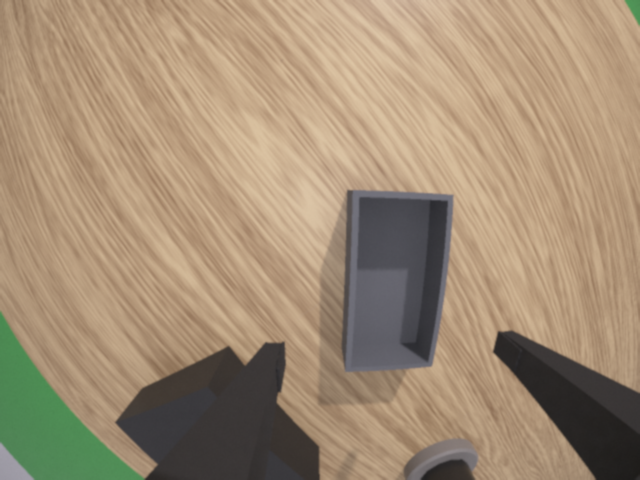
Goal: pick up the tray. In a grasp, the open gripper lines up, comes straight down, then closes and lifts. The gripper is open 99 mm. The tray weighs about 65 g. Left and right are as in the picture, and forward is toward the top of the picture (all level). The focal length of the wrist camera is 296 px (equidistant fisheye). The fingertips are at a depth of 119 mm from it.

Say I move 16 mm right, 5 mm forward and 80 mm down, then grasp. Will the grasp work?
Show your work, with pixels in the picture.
Open fingertips: (320, 283) and (457, 281)
Their height above the table: 23 mm
Way in: clear.
The fingers overlap it by 12 mm from their tips.
Width at the pads: 65 mm
Once gripped, the pads press on it head-on.
Weight: about 65 g
Center of mass: (391, 279), 1 mm horizontally from the middle of where it's gripped
The pads can hold that.
Answer: Yes

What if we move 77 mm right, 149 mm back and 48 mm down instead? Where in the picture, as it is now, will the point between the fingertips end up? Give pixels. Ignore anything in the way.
(448, 454)

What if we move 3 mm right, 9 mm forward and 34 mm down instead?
(391, 303)

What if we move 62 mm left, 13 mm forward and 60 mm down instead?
(274, 281)

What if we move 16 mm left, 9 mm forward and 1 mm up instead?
(366, 336)

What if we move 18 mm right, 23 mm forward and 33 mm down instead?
(420, 278)

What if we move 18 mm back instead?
(396, 383)

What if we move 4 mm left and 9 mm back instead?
(389, 368)

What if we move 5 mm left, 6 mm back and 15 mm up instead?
(395, 383)
